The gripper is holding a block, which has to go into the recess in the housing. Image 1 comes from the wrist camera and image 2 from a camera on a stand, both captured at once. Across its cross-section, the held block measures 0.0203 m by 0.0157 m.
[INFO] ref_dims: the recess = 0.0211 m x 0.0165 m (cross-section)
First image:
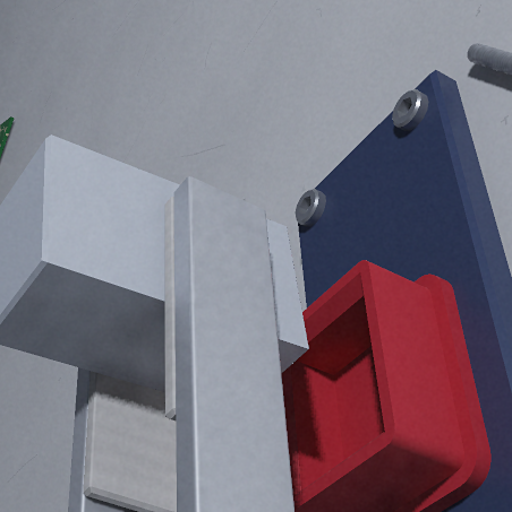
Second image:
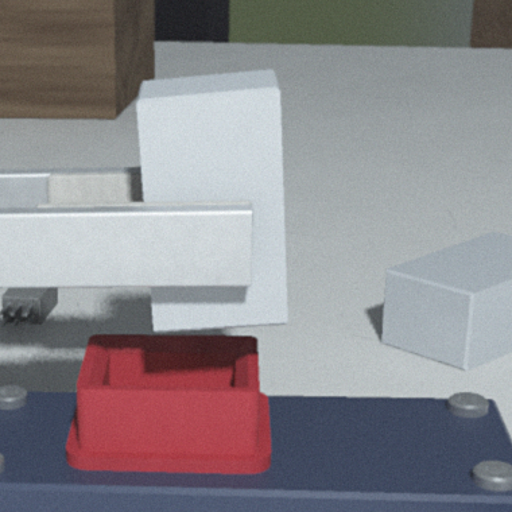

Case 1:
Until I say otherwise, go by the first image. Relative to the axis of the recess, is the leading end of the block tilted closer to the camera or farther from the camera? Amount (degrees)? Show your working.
Leading end at (265, 319)
30 mm back along its center line: (60, 250)
If it were straight, that would be at (62, 236)
The difference has a component of 2.8 px closer to the camera
At about 2.43 px/mm, that's 2.8 / 2.43 = 1.2 mm
Its back end leans asin(1.2 / 30) = 2° that way, so its leading end points farther from the camera
=> farther, 2 degrees
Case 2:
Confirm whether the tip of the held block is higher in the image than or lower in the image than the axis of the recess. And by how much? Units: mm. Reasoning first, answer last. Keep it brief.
Leading end at (265, 319), recess at (321, 386)
Gap along the axis ≈ 8.4 mm
Pushed straight in, it lands at (315, 340)
Its miss has a component of 41.2 px up in the image
Scale that way ≈ 7.55 px/mm
Offset = 41.2 / 7.55 = 5.5 mm
=> higher, 5.5 mm
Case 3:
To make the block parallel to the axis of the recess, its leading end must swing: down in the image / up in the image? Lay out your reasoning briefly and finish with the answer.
Leading end at (265, 319)
30 mm back along its center line: (60, 250)
If it were straight, that would be at (62, 236)
The difference has a component of 13.3 px down in the image
At about 8.3 px/mm, that's 13.3 / 8.3 = 1.6 mm
Its back end leans asin(1.6 / 30) = 3° that way, so its leading end points up in the image
=> down
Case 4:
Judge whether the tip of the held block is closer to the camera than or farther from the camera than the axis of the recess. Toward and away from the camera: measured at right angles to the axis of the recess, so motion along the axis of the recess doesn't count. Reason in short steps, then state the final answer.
The first image: leading end at (265, 319), recess at (321, 386)
The second image: leading end at (219, 312), recess at (170, 361)
Let g be the gap along the axis, d the offset away from the first image's camera, and s the offset downward in the first image
s ≈ -5.5 mm
In the first image it looks 10.0 mm out along the axis: 0.84 g + 0.54 d + 0.01 s = 10.0
In the second image it looks 7.8 mm across the axis (right is positive): 0.72 d - 0.69 s = 7.8
Solving: g = 8.4 mm, d = 5.6 mm
=> farther
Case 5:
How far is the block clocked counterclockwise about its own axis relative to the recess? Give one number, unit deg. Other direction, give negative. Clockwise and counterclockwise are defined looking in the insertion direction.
1
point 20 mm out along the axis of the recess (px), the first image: (192, 336)
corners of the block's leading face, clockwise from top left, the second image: (160, 301), (279, 293), (284, 324), (157, 332)
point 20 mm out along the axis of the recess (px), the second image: (169, 242)
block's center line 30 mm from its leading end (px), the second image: (209, 123)
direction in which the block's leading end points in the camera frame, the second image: [0.11, 0.91, 0.39]
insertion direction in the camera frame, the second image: [0.05, 0.91, 0.41]
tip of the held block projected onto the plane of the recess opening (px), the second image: (219, 361)
